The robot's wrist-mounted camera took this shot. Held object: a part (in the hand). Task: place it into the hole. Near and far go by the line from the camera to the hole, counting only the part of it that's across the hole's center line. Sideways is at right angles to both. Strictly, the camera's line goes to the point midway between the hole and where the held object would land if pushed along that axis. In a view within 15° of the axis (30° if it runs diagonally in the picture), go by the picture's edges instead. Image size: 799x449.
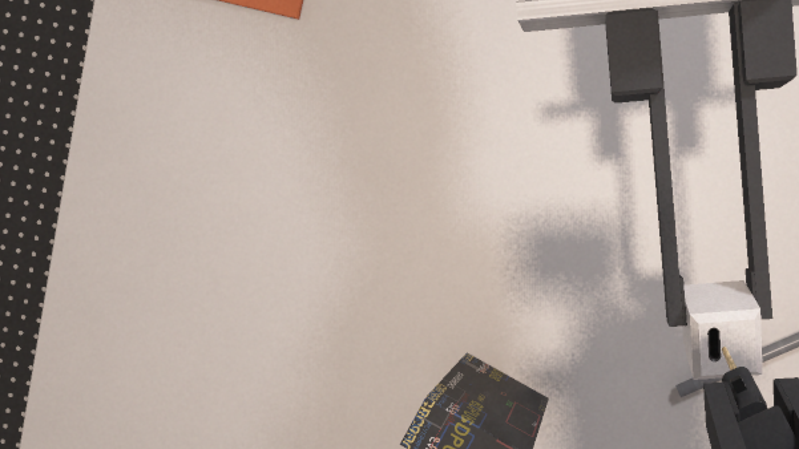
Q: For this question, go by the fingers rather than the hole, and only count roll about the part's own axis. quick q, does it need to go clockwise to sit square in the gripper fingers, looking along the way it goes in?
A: yes
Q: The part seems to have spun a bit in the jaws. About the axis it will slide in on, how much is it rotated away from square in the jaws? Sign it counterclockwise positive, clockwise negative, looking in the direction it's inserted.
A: 23.0°
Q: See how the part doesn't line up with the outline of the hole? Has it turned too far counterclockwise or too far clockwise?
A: counterclockwise
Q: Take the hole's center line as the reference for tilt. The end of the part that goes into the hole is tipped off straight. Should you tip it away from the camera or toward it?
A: toward
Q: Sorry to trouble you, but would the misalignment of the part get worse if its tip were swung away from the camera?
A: Yes
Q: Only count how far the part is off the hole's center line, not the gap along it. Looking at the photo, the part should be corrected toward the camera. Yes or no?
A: No
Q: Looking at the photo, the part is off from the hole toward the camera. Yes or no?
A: Yes
